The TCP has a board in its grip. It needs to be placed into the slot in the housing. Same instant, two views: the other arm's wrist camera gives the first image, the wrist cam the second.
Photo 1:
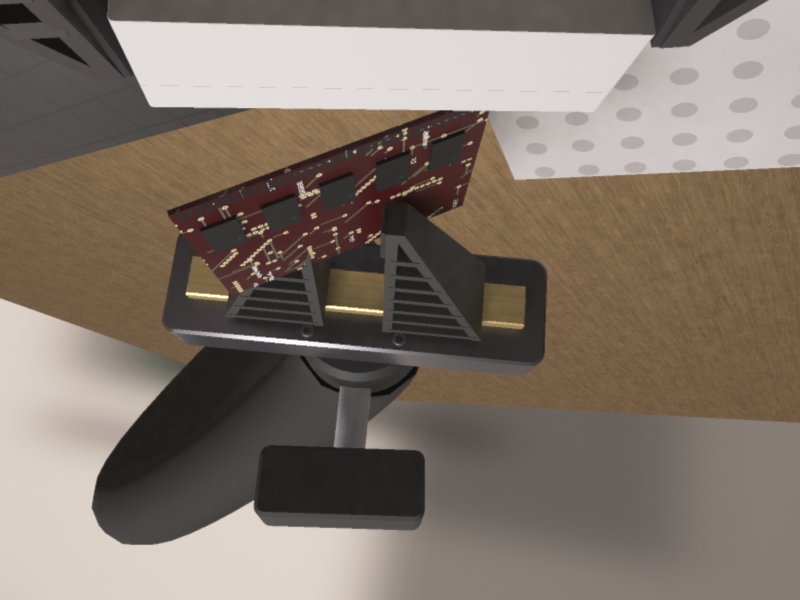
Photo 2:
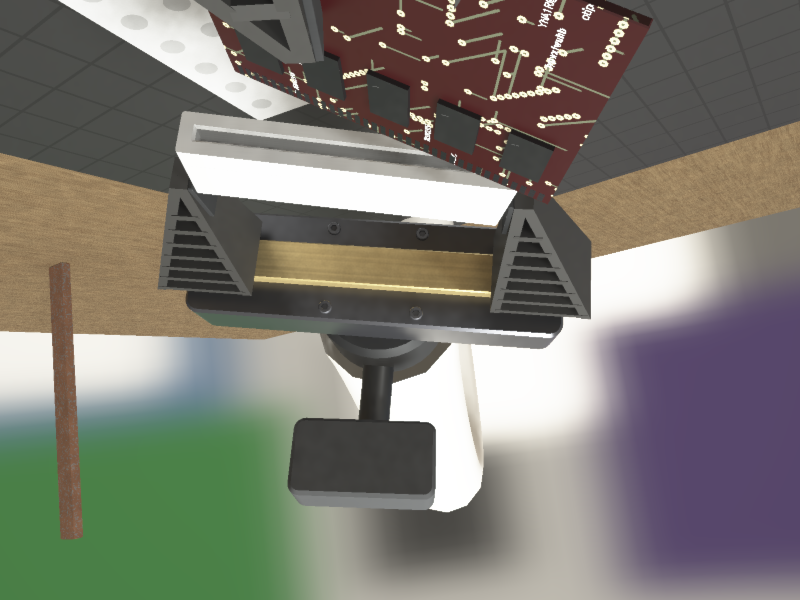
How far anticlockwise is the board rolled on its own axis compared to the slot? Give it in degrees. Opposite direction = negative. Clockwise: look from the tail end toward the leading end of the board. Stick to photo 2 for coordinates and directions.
-20.0

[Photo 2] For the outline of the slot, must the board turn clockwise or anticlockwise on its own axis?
anticlockwise

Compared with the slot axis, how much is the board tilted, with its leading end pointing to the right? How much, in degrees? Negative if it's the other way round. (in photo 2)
5.0

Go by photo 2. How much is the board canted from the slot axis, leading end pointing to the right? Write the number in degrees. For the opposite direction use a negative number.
5.0

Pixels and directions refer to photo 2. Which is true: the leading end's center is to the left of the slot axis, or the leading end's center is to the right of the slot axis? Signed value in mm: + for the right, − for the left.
8.2

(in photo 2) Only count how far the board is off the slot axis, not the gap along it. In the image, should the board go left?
Yes

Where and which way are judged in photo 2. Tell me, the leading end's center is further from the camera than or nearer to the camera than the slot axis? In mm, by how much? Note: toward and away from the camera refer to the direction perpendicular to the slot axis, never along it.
nearer, 4.9 mm

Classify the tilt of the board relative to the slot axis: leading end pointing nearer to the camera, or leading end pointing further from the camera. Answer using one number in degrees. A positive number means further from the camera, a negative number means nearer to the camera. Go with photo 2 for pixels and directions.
1.9

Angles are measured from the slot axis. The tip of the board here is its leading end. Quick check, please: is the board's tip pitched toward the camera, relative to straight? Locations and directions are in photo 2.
No

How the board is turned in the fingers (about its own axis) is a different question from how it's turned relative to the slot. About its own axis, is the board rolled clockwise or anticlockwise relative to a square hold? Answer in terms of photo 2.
clockwise
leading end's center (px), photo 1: [335, 151]
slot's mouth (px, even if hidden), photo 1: [380, 82]
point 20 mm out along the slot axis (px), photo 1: [372, 133]
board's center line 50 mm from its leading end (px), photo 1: [347, 235]
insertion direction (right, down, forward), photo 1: [0.11, -0.23, -0.97]
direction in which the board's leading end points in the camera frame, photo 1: [0.02, -0.26, -0.96]
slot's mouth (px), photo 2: [351, 151]
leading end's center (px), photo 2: [389, 133]
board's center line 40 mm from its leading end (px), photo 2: [383, 15]
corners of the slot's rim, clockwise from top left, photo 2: [197, 127], [503, 163], [502, 174], [195, 139]
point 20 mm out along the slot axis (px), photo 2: [352, 108]
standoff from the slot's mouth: 19.4 mm
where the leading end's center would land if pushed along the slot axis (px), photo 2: [383, 172]
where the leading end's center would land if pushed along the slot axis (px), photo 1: [337, 104]

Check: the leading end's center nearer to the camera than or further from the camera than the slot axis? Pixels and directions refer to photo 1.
nearer

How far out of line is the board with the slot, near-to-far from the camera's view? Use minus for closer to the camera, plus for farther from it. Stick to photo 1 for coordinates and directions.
-5.7 mm
